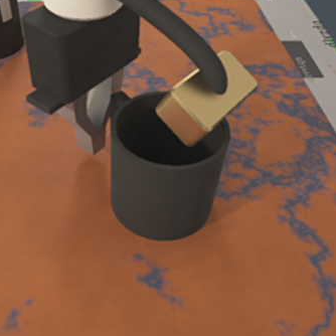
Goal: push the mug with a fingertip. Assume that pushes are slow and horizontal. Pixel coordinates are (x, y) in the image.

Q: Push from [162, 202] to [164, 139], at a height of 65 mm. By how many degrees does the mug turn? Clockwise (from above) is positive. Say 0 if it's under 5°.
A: 0
